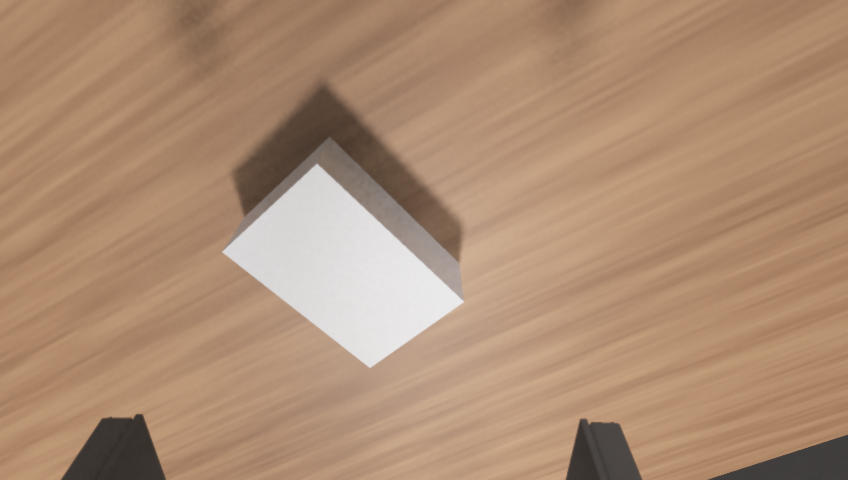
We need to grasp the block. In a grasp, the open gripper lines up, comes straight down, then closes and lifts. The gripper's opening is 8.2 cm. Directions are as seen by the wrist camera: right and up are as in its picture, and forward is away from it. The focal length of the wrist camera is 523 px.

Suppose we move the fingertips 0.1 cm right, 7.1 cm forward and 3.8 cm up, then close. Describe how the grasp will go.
A finger hits the block on the way in.
